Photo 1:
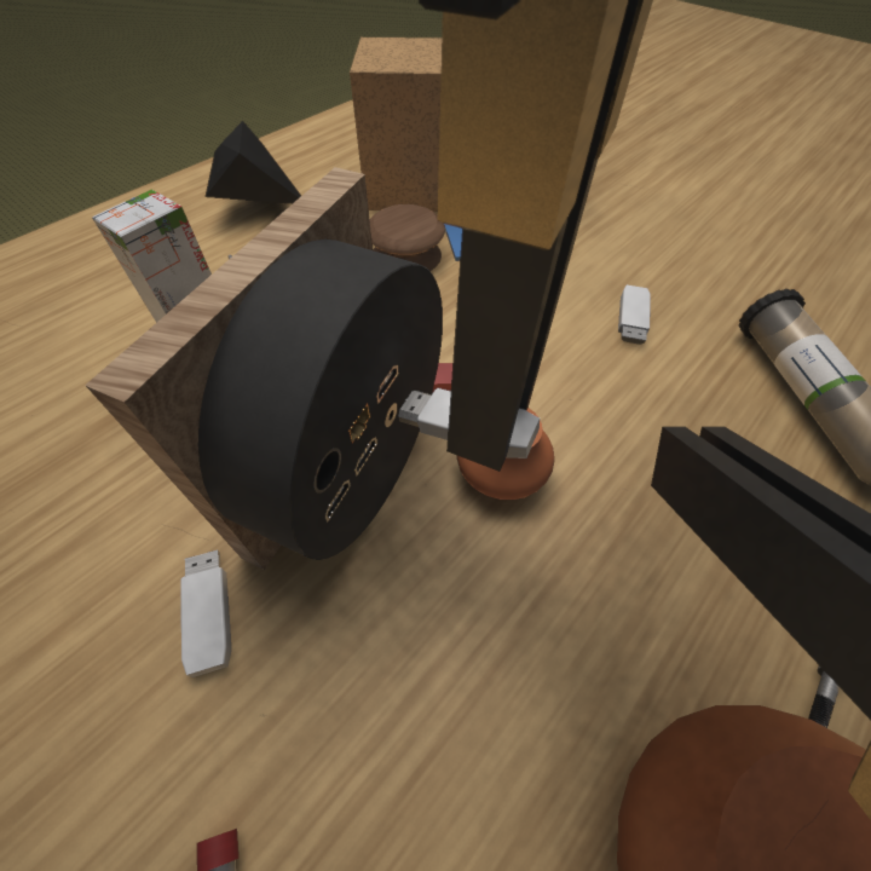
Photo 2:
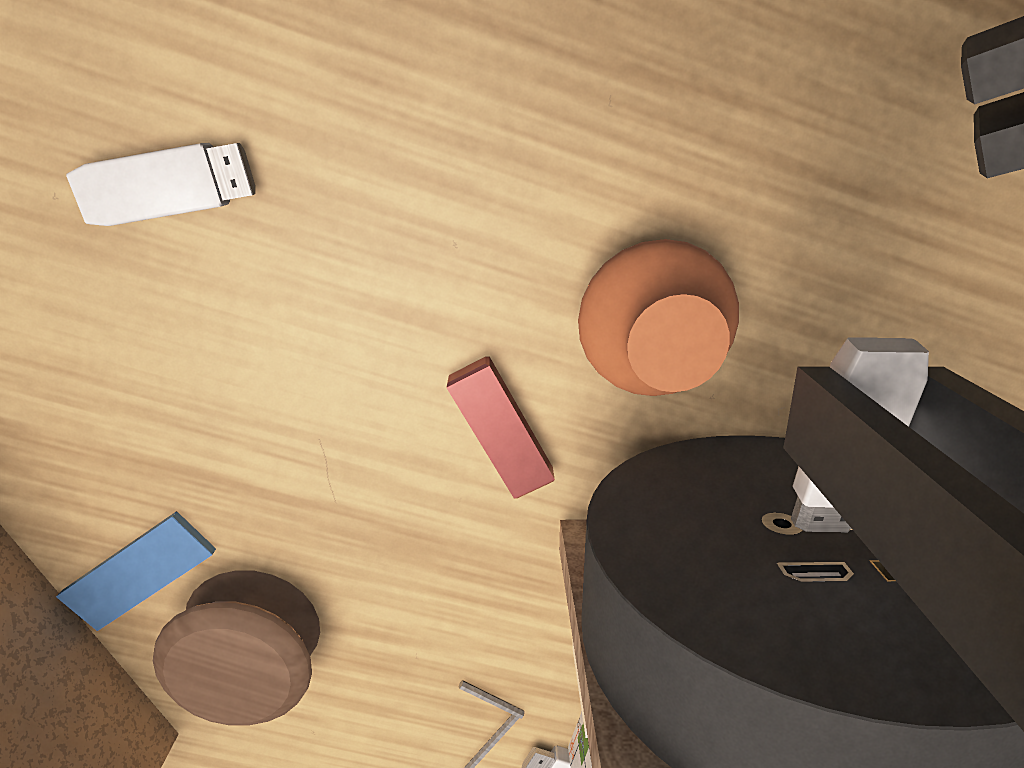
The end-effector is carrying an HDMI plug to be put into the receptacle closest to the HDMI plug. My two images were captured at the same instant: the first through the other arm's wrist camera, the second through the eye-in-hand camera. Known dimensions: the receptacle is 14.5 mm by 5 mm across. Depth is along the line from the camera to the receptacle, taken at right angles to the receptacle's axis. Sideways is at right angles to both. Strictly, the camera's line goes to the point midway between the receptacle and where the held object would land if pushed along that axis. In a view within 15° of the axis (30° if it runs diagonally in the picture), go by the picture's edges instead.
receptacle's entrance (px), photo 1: (387, 382)
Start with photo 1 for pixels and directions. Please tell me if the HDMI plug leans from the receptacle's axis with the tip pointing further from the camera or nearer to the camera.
further
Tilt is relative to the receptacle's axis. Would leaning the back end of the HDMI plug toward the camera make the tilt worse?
Yes
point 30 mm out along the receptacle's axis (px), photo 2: (840, 458)
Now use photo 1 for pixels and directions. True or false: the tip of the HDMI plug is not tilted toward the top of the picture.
True
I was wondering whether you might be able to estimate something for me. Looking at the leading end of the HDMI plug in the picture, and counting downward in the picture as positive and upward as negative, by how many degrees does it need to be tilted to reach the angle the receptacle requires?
-5°
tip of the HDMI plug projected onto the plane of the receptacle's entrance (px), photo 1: (385, 396)
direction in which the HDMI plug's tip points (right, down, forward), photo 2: [-0.02, 0.86, 0.51]
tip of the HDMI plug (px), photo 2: (823, 526)
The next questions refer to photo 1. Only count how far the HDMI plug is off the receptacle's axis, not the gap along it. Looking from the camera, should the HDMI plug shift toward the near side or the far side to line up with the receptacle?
Near side
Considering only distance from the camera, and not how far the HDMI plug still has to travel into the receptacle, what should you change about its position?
Move it closer to the camera
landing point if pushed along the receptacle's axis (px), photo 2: (816, 557)
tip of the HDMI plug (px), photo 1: (406, 404)
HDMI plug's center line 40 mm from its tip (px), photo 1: (508, 431)
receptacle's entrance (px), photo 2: (817, 571)
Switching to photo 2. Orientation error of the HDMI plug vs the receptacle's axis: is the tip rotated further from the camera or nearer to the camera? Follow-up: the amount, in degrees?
further, 7°
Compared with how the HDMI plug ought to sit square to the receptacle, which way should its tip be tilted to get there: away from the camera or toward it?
Toward it
